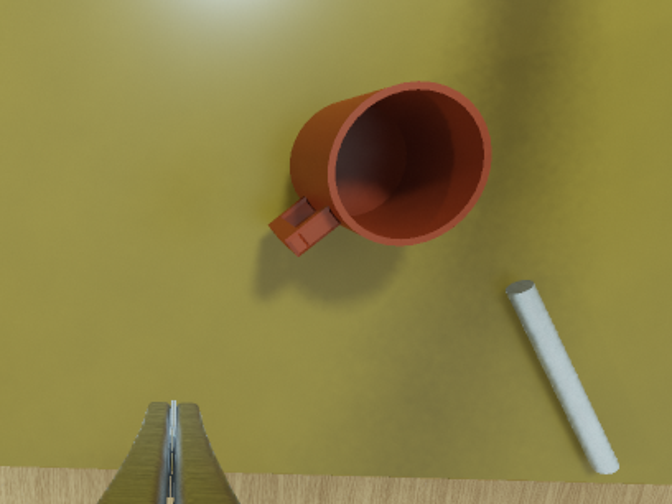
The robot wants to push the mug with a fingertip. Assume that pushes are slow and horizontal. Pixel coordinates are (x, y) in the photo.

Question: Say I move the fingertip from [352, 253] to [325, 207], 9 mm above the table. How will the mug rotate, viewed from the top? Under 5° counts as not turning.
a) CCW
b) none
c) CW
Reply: c
